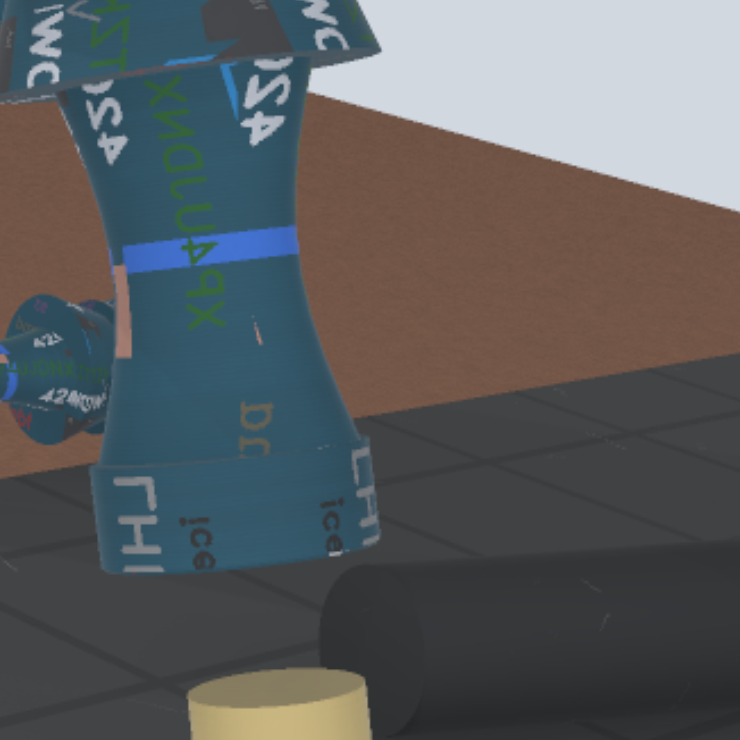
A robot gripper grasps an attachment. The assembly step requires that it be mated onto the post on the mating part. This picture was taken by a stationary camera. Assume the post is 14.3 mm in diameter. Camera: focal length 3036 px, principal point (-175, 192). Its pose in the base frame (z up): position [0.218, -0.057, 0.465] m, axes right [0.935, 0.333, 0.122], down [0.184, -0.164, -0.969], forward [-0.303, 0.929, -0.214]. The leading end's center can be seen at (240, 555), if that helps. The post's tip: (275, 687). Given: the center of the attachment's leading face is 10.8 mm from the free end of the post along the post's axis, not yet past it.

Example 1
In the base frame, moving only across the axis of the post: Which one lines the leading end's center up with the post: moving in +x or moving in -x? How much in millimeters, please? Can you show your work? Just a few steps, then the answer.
Move right ≈ 1.7 mm, along [0.94, 0.23, 0.25]
Move away from the camera ≈ -0.8 mm, along [-0.19, 0.97, -0.15]
x: 1.7 × 0.94 + -0.8 × -0.19 = 1.8 mm
=> +x, 1.8 mm
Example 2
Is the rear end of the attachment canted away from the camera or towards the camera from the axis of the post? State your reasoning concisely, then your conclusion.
If it were straight, the attachment would be seen about 81° from end-on
It's seen about 85° from end-on
Its rear end leans 85 - 81 = 4° away from the camera, so its leading end points towards the camera
=> Away
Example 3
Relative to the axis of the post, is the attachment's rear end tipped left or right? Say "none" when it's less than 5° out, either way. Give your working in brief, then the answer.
Leading end at (240, 555)
30 mm back along its center line: (195, 186)
If it were straight, that would be at (200, 186)
The difference has a component of 5.7 px left
At about 12.47 px/mm, that's 5.7 / 12.47 = 0.5 mm
Its rear end leans asin(0.5 / 30) = 1° that way, so its leading end points right
=> none
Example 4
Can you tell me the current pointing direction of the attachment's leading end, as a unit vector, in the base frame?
[0.30, -0.16, -0.94]
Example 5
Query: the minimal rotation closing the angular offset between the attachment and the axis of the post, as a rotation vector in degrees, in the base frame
[3, 2, 1]
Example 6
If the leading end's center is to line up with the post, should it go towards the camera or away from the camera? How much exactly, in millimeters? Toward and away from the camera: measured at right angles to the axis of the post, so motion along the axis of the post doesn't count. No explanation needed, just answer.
Towards, 0.8 mm
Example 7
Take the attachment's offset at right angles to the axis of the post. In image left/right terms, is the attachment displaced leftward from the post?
Yes
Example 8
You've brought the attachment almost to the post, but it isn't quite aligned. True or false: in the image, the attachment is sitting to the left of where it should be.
True
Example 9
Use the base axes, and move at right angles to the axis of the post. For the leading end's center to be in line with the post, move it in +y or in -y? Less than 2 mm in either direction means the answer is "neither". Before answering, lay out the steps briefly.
Move right ≈ 1.7 mm, along [0.94, 0.23, 0.25]
Move away from the camera ≈ -0.8 mm, along [-0.19, 0.97, -0.15]
y: 1.7 × 0.23 + -0.8 × 0.97 = -0.4 mm
=> neither
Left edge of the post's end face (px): (187, 695)
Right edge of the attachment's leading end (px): (380, 540)
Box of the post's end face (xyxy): [187, 668, 364, 707]
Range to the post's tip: 25.0 cm
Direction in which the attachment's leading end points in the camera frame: [0.12, 0.99, -0.04]
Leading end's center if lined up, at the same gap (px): (261, 555)
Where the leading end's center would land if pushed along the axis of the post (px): (254, 687)
